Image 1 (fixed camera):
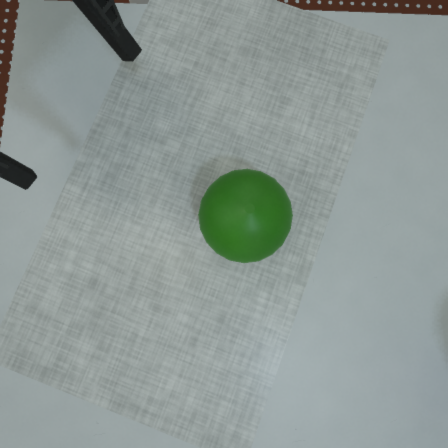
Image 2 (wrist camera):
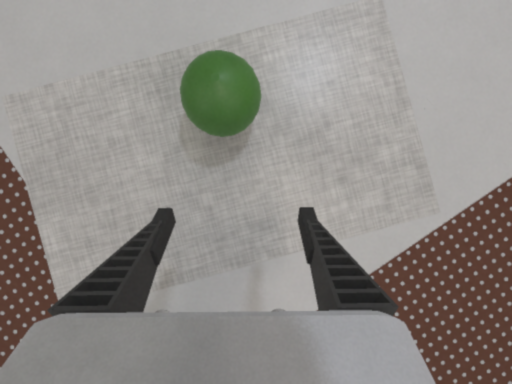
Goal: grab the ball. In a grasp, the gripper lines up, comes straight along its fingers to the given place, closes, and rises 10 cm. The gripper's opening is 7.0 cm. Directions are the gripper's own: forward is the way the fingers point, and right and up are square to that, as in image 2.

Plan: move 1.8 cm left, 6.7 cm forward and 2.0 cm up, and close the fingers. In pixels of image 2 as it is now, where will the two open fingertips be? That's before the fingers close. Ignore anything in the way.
(169, 136) and (263, 136)

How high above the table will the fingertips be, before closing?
4.9 cm

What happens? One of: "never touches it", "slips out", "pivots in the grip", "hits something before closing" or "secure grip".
never touches it

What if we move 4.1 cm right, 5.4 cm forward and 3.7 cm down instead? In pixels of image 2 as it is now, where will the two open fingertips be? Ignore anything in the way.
(249, 206) and (331, 206)

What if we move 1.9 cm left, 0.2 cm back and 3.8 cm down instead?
(156, 261) and (263, 260)

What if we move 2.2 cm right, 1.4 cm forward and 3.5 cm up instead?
(210, 147) and (341, 147)

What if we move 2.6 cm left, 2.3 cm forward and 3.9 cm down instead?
(157, 234) and (252, 234)

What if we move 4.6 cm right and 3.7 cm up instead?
(255, 156) and (400, 155)

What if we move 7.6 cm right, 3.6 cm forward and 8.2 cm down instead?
(289, 258) and (368, 258)

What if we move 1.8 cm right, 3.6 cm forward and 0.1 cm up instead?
(214, 180) and (316, 179)

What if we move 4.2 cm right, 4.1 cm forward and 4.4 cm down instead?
(250, 222) and (336, 221)
